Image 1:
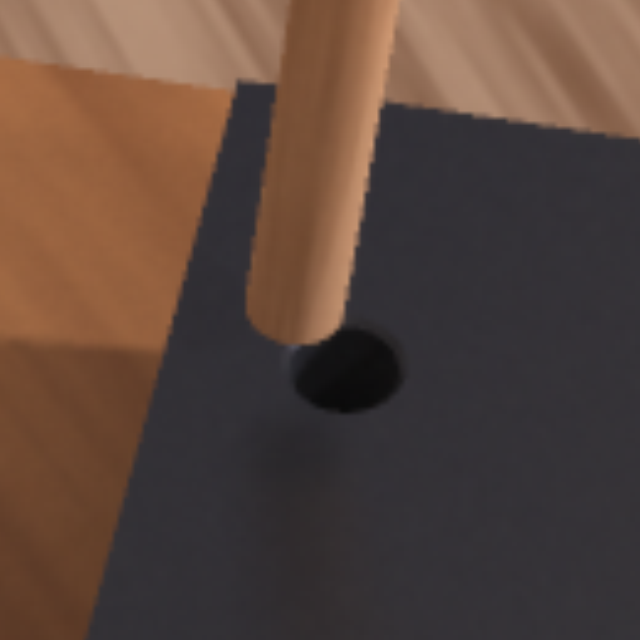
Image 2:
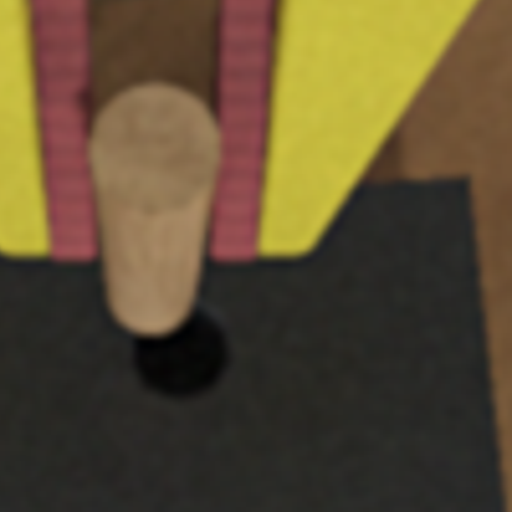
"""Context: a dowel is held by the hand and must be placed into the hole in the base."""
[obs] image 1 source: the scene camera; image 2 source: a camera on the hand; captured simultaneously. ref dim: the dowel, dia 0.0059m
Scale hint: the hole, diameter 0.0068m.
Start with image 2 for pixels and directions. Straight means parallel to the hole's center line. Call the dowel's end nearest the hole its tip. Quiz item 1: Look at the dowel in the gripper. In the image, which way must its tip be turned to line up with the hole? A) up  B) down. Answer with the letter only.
B
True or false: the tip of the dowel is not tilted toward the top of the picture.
False
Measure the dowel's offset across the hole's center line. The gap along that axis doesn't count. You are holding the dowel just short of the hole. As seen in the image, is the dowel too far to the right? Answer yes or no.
No
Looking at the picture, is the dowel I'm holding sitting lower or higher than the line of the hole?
higher
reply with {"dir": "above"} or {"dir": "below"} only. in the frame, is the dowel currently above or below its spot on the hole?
{"dir": "above"}
